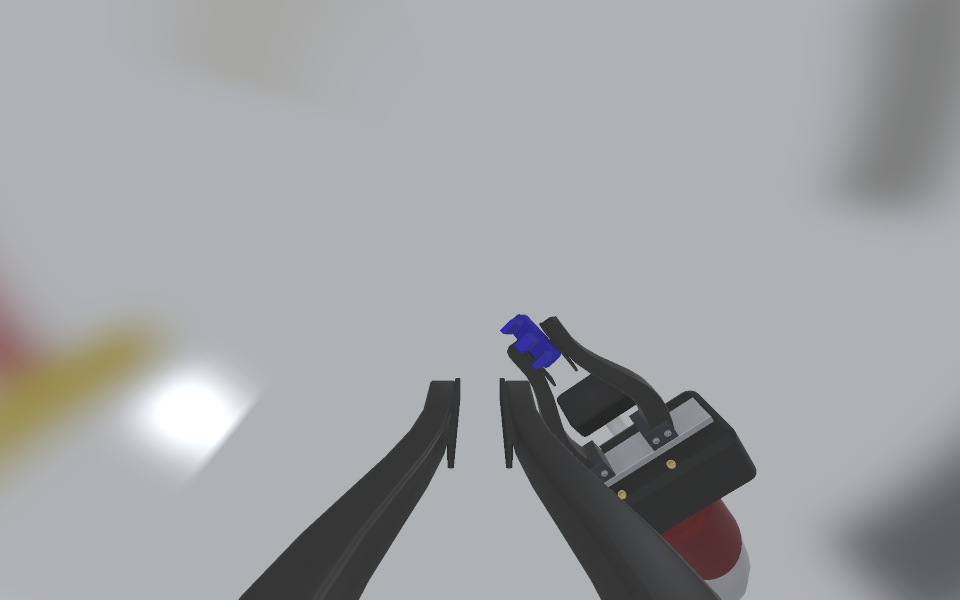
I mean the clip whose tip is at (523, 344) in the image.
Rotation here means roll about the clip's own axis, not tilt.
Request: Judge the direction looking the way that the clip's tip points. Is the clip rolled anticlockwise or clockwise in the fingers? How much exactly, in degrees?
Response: 8° clockwise

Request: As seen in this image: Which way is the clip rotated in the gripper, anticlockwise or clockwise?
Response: anticlockwise

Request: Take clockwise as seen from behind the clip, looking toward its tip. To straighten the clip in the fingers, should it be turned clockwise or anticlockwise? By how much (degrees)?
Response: 8° anticlockwise
